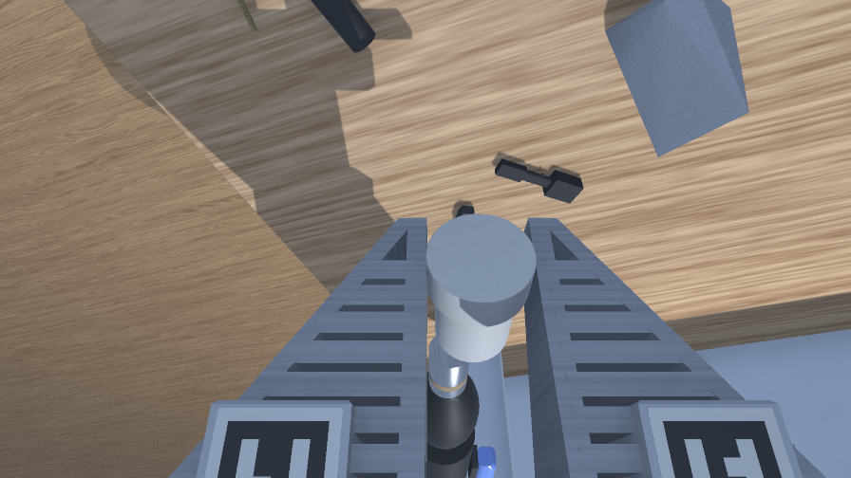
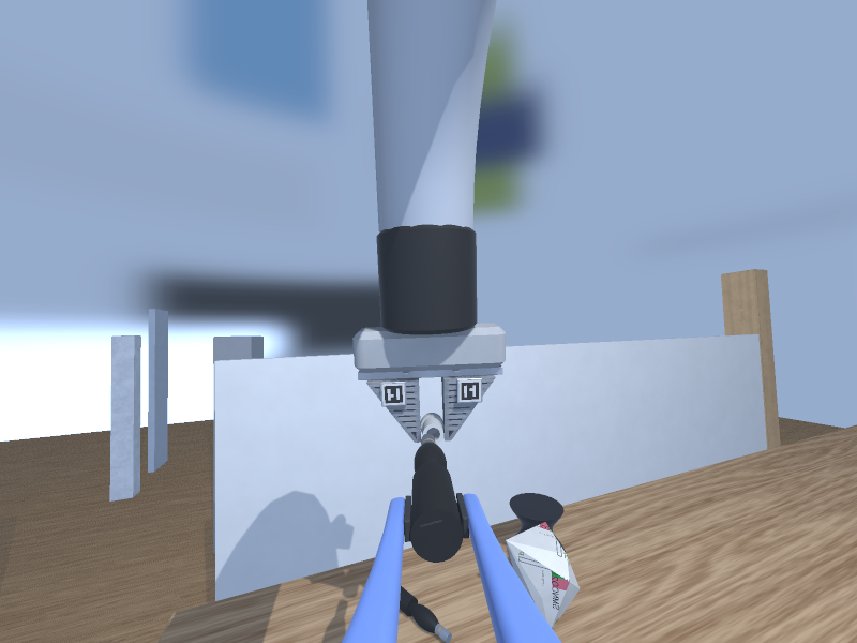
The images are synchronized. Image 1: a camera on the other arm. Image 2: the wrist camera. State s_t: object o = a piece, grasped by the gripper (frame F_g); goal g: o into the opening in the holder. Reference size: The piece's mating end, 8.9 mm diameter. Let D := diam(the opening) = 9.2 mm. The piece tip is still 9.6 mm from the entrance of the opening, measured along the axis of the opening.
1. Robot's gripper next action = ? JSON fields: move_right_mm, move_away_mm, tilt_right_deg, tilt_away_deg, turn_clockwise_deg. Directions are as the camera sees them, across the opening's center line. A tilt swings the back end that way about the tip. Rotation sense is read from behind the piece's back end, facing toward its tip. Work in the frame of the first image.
{"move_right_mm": 4.0, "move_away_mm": 0.2, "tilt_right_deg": 0, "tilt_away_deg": 0, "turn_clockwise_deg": 0}
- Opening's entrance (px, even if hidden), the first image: (471, 328)
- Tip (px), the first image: (449, 349)
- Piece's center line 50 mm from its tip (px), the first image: (445, 425)
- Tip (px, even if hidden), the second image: (428, 440)
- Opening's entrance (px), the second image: (433, 434)
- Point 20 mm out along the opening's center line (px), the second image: (435, 445)
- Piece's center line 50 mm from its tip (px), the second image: (431, 475)
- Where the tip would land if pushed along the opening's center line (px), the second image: (427, 435)
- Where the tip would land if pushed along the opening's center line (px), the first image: (451, 327)
